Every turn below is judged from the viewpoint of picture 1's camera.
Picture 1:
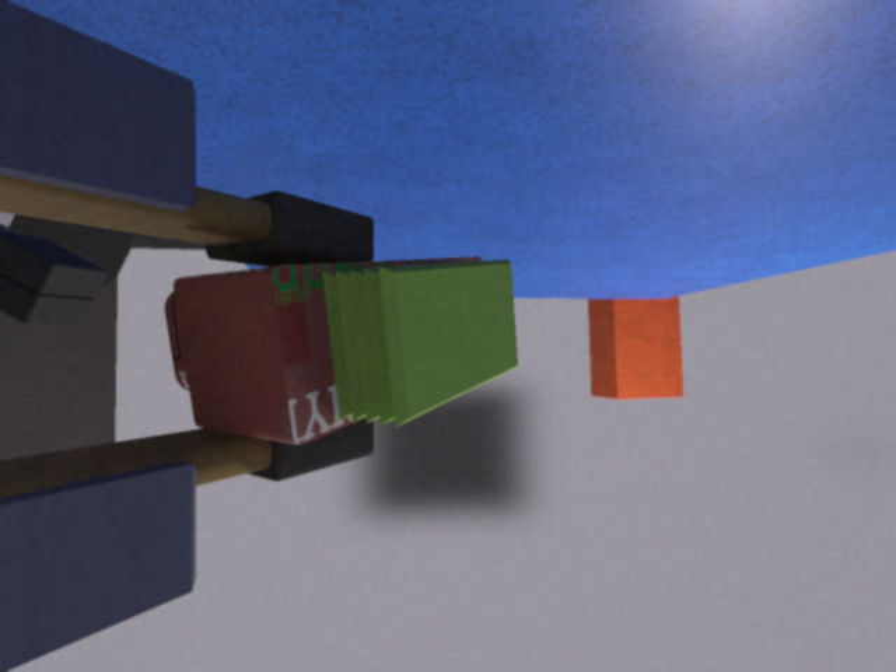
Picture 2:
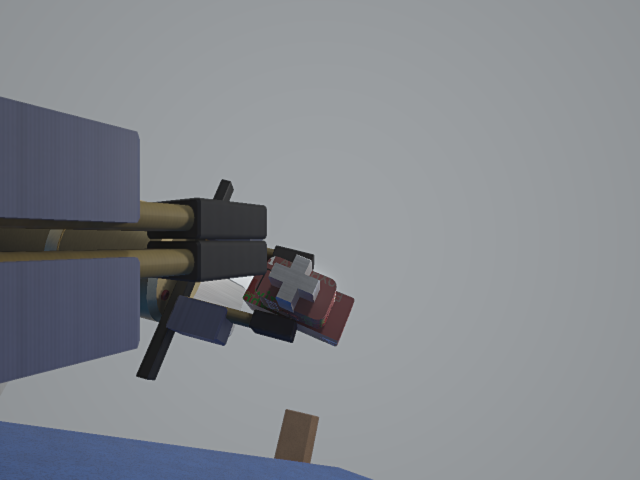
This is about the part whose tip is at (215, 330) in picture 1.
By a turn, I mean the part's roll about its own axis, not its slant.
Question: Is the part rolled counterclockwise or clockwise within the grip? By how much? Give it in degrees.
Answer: 8.9 deg counterclockwise
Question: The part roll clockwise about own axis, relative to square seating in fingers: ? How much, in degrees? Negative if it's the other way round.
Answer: -8.9
